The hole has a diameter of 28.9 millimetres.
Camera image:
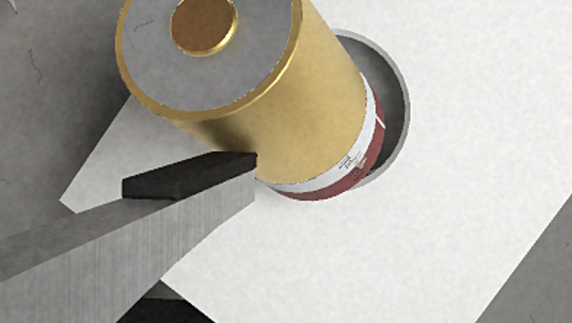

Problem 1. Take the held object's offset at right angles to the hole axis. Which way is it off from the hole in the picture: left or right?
Left

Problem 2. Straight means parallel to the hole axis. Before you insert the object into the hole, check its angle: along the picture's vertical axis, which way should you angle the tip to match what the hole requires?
Up

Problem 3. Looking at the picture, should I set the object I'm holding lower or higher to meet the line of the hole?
higher

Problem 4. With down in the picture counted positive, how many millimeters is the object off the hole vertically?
3.4 mm

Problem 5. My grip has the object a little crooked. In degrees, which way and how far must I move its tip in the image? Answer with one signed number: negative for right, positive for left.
3°

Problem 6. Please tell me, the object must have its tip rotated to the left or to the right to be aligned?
To the left.

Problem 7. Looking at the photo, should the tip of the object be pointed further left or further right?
It should be pointed further left.
